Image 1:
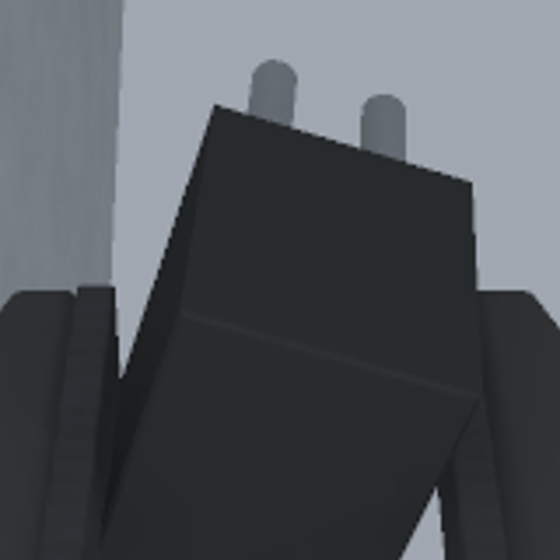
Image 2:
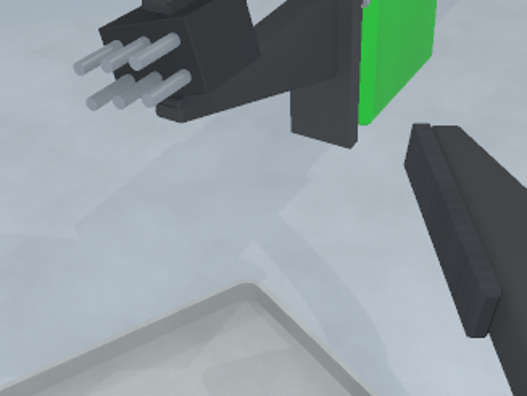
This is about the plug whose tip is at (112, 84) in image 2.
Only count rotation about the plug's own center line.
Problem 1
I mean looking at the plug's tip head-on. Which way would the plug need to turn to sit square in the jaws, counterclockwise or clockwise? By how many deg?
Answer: Clockwise, 17.4 deg
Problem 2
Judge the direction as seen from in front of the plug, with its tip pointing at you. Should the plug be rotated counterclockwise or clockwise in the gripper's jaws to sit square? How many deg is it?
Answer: Clockwise, 17.4 deg
